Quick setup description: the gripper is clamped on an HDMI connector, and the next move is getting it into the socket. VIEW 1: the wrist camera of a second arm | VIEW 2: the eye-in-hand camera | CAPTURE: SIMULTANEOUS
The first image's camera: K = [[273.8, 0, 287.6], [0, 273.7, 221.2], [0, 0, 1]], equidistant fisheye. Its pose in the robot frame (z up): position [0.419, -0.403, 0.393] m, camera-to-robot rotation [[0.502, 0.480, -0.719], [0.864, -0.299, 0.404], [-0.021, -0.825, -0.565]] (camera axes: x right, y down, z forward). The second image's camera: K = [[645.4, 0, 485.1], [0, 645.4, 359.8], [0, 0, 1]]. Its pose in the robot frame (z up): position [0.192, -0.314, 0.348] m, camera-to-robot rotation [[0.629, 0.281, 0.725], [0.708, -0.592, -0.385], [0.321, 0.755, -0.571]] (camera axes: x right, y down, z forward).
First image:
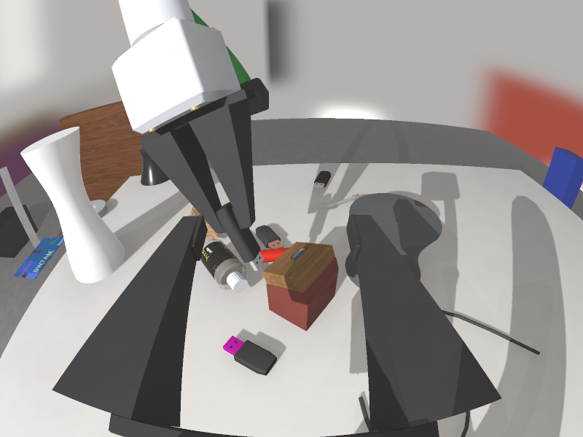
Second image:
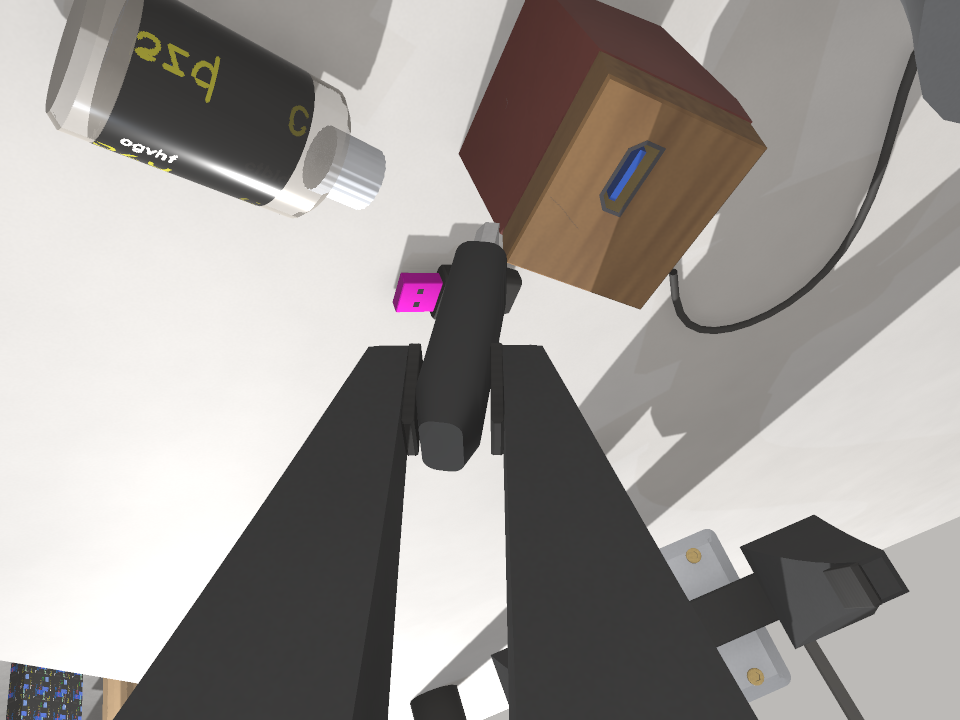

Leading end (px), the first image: (258, 265)
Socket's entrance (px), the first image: (298, 253)
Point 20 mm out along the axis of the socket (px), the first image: (290, 229)
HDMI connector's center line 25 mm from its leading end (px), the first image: (242, 237)
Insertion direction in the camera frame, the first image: [0.29, 0.88, 0.36]
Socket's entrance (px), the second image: (627, 178)
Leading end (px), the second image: (488, 250)
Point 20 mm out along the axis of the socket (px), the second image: (648, 238)
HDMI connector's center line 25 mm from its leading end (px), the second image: (468, 333)
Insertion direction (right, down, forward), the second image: [-0.01, -0.70, 0.71]
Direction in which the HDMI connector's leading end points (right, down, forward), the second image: [0.14, -0.70, 0.70]
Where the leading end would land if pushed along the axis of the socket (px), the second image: (488, 244)
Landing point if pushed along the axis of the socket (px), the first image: (259, 268)

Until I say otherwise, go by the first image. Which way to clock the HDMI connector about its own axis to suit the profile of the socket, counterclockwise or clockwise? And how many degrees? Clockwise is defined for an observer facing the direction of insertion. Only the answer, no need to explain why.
24 deg clockwise

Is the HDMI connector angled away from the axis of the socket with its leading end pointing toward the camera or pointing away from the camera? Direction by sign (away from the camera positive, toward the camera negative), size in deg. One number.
-4

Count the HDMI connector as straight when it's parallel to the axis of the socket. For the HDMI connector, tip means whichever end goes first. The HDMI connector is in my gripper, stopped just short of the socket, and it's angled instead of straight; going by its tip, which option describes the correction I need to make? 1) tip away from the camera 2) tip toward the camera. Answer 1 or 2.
1

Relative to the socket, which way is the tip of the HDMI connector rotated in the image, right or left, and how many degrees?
Right, 8 degrees

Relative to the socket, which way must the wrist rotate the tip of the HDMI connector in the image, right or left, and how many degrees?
Left, 8 degrees

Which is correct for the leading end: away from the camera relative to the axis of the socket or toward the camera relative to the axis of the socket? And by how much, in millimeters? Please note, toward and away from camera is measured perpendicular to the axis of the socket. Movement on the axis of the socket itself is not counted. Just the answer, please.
1.4 mm toward

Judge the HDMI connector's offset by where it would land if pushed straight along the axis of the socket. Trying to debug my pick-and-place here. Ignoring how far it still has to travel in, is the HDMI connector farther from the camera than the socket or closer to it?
Closer
